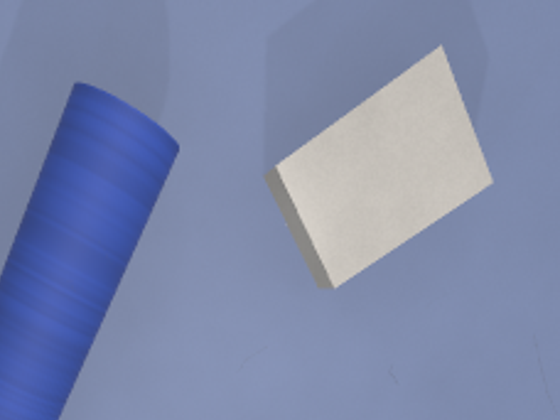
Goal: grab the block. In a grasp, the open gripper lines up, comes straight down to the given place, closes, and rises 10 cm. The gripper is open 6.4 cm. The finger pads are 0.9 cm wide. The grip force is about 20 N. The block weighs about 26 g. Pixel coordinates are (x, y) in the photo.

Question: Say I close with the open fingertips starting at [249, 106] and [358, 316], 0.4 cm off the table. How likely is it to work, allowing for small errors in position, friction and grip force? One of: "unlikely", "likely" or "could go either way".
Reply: likely
